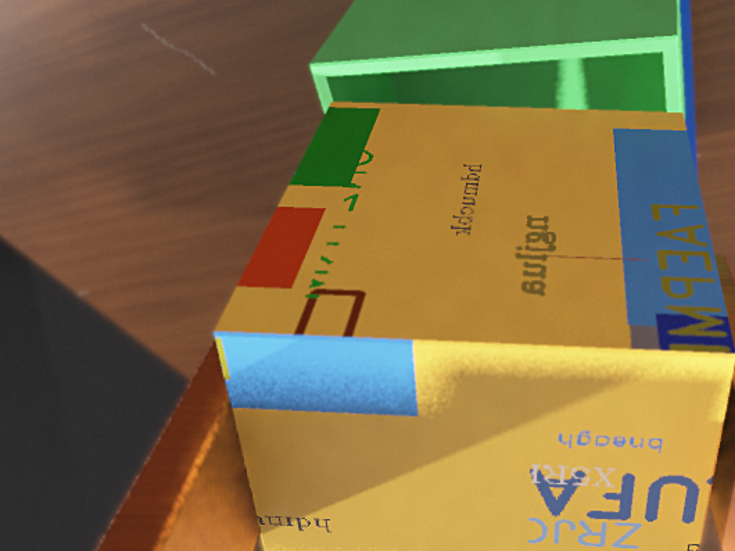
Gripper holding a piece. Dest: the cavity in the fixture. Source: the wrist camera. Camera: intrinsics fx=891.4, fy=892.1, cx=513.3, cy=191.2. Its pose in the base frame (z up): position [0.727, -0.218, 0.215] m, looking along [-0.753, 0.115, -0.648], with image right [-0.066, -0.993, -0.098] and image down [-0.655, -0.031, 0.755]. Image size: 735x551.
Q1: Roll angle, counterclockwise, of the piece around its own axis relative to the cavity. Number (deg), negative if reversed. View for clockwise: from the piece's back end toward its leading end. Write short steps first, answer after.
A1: Across its leading end, its midline runs from [348, 242] to [665, 254]
Matched to the cavity, that would run from [352, 261] to [665, 234]
So it's rolled about 9° clockwise
=> -9
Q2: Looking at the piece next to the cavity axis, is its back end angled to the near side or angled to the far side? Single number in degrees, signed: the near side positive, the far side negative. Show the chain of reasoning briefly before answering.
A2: If it were straight, the piece would be seen about 40° from end-on
It's seen about 36° from end-on
Its back end leans 40 - 36 = 4° to the near side, so its leading end points to the far side
=> 4
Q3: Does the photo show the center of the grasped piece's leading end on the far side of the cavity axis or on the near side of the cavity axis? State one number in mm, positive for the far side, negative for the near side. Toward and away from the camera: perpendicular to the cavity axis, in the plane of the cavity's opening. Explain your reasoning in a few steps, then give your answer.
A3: Leading end at [505, 248], cavity at [513, 204]
Gap along the axis ≈ 11.9 mm
Pushed straight in, it lands at [514, 208]
Its miss has a component of 3.5 px to the far side
Scale that way ≈ 4.31 px/mm
Offset = 3.5 / 4.31 = 0.8 mm
=> 0.8
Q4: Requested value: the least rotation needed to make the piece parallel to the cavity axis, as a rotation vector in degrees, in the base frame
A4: [-5, -3, 1]
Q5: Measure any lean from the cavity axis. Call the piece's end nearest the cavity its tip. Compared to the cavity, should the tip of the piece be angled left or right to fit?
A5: Right.
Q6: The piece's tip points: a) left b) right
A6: a
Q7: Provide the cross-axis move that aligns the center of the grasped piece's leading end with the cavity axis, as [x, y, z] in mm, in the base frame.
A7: [0.8, 0.2, -0.2]
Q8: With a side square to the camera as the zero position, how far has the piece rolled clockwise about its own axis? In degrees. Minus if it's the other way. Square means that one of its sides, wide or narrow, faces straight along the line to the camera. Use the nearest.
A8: -5
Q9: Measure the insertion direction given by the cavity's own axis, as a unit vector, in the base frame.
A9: [-0.24, -0.03, -0.97]
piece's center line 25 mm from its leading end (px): [494, 346]
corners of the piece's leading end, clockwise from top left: [331, 100], [682, 111], [651, 372], [361, 360]
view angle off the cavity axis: 37°
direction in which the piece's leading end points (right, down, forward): [0.06, -0.53, 0.84]
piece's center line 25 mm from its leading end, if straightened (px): [481, 351]
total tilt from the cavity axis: 6°
